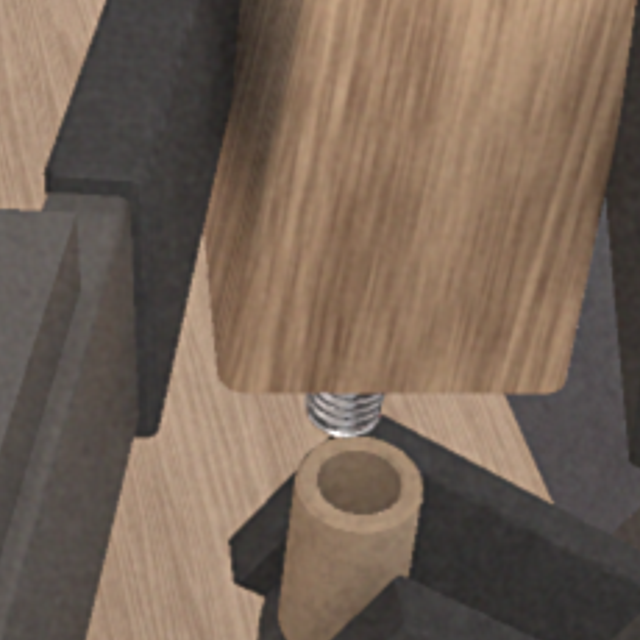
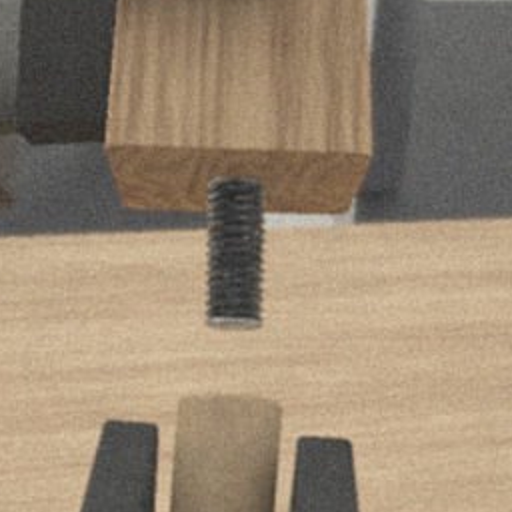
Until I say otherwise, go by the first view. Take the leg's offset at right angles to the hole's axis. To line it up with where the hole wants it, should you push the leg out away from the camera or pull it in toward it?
Push out
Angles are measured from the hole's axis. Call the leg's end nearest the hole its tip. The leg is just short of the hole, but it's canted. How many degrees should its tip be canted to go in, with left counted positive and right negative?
-3.5°
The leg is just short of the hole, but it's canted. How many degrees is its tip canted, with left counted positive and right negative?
+3.5°
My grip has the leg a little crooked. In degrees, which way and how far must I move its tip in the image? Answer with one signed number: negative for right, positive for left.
-3.5°
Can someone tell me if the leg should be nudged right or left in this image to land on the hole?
It should be nudged right.
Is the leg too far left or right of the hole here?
left
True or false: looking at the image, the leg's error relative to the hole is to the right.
False
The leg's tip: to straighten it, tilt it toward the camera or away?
Toward, by 2.3°.
